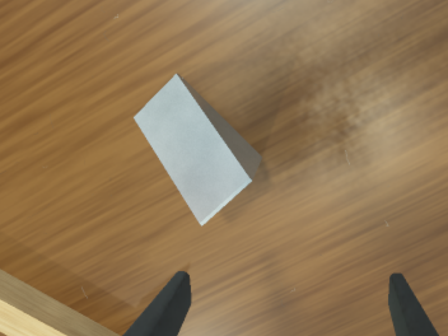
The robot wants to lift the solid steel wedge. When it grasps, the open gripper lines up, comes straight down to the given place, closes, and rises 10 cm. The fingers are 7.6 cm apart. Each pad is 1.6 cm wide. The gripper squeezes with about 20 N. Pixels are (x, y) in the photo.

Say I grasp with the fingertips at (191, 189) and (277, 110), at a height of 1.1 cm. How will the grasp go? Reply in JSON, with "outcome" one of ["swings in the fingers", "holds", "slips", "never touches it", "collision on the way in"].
{"outcome": "holds"}
